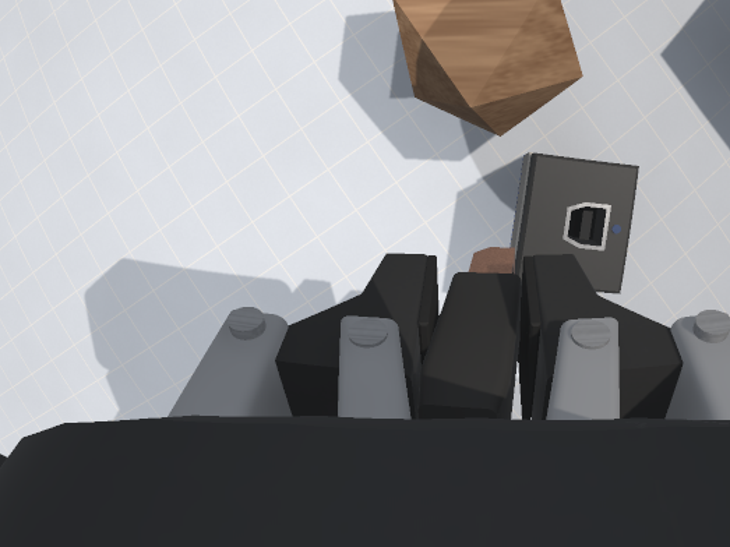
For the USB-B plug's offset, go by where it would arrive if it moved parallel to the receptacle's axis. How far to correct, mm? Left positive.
-19.8 mm

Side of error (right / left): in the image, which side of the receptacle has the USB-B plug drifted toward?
Left

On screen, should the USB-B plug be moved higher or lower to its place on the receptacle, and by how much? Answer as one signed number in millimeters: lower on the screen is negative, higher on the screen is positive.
+4.9 mm

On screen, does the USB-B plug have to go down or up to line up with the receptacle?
Up

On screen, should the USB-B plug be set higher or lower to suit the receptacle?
higher

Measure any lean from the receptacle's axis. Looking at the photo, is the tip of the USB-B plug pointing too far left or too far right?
It's pointing too far right.

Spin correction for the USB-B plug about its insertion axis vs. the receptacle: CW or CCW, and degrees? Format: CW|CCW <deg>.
CW 8

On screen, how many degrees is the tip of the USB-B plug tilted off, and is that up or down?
18°, up
